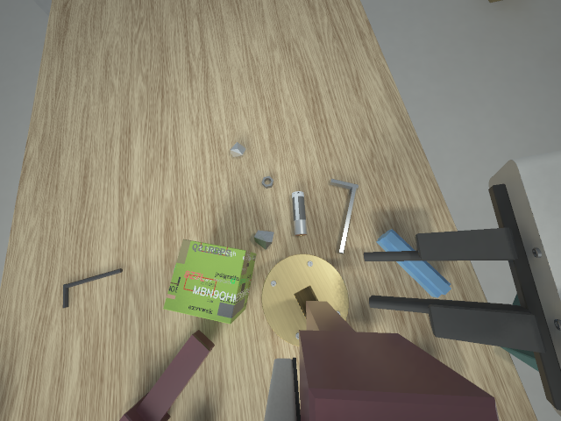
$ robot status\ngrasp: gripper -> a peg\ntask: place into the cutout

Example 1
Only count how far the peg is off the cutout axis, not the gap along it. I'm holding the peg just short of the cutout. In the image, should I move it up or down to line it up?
up
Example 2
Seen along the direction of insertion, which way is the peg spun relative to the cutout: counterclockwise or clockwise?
It's spun clockwise.
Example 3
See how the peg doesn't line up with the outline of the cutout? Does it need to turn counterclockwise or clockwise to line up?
counterclockwise
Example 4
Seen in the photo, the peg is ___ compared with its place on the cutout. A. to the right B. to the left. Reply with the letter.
A
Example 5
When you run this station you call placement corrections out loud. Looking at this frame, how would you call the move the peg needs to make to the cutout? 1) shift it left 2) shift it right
1
